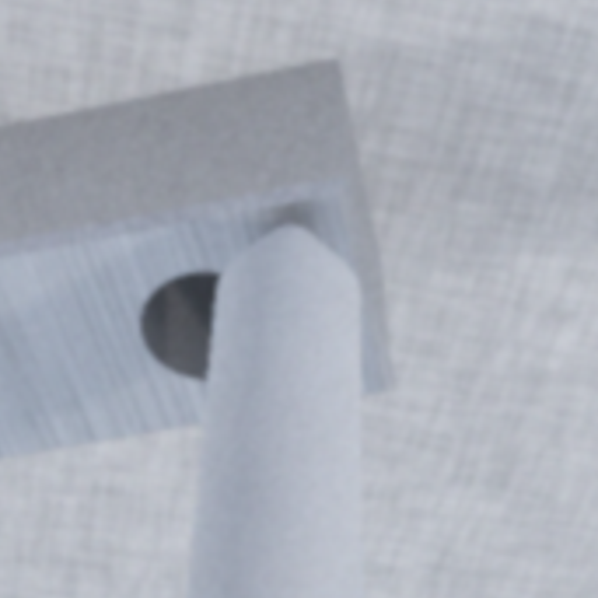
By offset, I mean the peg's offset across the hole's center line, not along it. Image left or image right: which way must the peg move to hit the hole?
Image left
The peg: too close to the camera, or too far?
Too close
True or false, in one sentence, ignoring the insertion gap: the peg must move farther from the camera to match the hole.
True, it must move farther from the camera.
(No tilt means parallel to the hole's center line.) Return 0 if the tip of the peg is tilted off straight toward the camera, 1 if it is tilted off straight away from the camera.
0
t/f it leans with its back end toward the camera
false
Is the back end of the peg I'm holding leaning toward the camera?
No.
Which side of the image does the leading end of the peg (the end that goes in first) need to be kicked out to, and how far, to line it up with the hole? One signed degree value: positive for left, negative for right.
2°
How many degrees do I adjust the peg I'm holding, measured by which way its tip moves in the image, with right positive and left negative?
-2°
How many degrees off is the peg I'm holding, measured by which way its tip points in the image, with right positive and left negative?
2°
